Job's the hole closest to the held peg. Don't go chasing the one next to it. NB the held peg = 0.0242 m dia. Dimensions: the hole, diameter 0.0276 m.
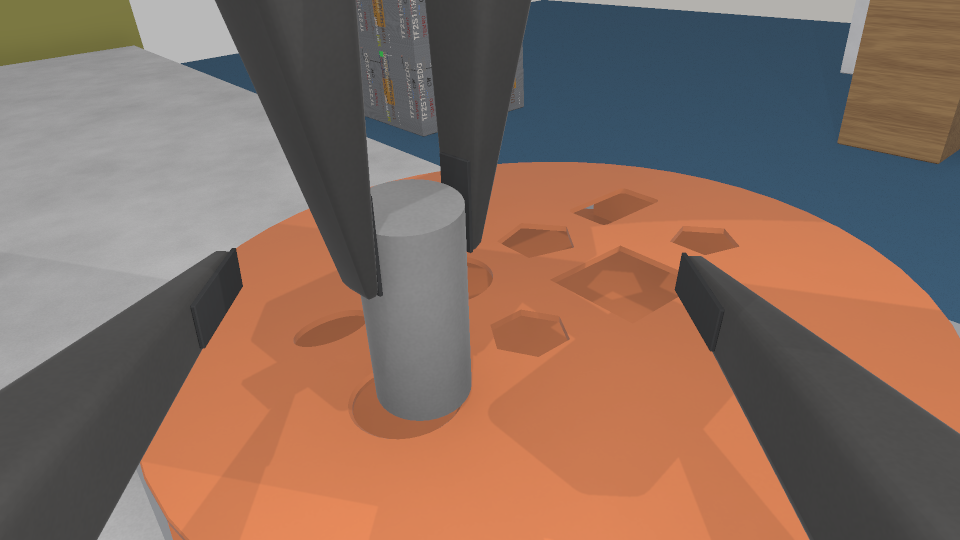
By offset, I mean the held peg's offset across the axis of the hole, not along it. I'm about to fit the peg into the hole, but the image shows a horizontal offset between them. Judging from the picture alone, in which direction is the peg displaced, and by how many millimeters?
Right, 4.8 mm.

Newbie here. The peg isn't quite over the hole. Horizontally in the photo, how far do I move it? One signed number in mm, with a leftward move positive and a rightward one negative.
+4.8 mm

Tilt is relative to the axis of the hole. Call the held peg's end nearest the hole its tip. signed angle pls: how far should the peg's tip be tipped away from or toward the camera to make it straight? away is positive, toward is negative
-6°

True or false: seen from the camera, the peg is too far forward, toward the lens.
False

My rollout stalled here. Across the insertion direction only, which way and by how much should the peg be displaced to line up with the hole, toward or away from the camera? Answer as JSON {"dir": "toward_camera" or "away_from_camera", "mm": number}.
{"dir": "toward_camera", "mm": 1.1}
